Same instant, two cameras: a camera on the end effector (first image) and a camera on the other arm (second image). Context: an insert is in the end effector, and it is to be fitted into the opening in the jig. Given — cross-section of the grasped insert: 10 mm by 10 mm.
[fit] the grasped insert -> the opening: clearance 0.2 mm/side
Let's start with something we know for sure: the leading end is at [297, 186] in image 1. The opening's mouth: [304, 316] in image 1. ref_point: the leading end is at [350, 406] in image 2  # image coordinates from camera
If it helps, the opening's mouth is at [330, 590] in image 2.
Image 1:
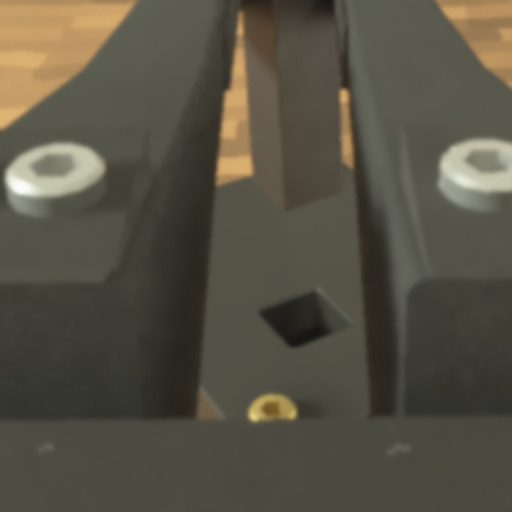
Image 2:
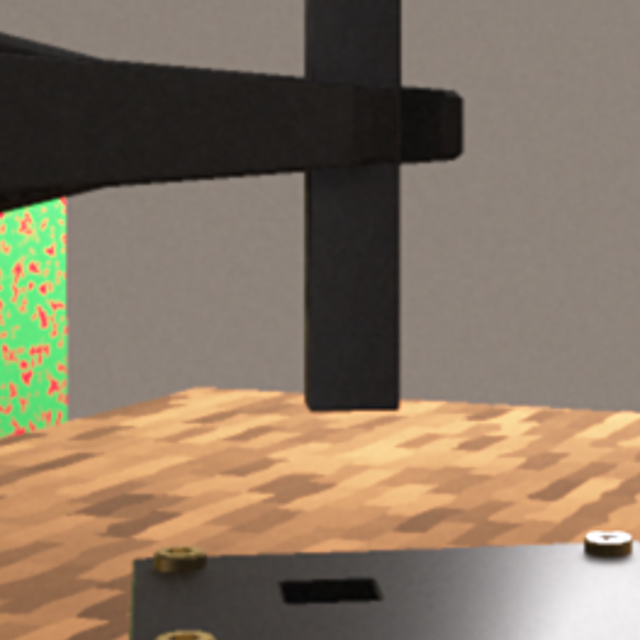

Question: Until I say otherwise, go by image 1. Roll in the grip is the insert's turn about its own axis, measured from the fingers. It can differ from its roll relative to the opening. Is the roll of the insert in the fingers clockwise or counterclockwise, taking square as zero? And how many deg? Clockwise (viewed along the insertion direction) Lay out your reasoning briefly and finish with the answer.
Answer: Across its leading end, its midline runs from [267, 196] to [327, 176]
Square in the fingers, that would run from [263, 187] to [332, 185]
So it's rolled about 30° counterclockwise
=> 30 deg counterclockwise

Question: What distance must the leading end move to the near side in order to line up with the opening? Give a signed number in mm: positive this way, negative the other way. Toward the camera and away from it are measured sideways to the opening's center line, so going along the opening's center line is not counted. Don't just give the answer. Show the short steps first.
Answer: Image 1: leading end at [297, 186], opening at [304, 316]
Image 2: leading end at [350, 406], opening at [330, 590]
Let g be the gap along the axis, d the offset away from image 1's camera, and s the offset to the right in image 1
s ≈ -0.7 mm
In image 1 it looks 18.2 mm out along the axis: 0.8 g + 0.6 d = 18.2
In image 2 it looks 2.2 mm across the axis (right is positive): 0.9 d - 0.43 s = 2.2
Solving: g = 21.2 mm, d = 2.1 mm
=> 2.1

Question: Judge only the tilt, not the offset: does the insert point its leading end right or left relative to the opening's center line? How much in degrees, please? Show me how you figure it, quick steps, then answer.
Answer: Leading end at [297, 186]
20 mm back along its center line: [291, 61]
If it were straight, that would be at [295, 60]
The difference has a component of 4.2 px left
At about 7.18 px/mm, that's 4.2 / 7.18 = 0.6 mm
Its rear end leans asin(0.6 / 20) = 2° that way, so its leading end points right
=> 2 deg right

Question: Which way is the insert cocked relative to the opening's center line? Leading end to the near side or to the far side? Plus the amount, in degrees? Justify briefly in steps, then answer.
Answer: If it were straight, the insert would be seen about 59° from end-on
It's seen about 59° from end-on
Its rear end leans 59 - 59 = 0°
=> 0 deg

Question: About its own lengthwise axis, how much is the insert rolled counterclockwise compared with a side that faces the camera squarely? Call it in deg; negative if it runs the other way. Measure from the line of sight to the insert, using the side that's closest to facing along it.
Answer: 28
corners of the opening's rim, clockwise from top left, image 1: [257, 309], [316, 287], [353, 323], [292, 347]
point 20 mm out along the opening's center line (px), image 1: [303, 200]
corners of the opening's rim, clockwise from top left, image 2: [280, 581], [371, 578], [382, 600], [286, 603]
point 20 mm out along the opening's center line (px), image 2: [331, 416]
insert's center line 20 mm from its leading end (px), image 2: [351, 229]
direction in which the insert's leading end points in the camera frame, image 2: [-0.01, 1.00, 0.05]
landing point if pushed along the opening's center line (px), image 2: [350, 591]
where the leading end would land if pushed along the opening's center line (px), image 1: [299, 308]
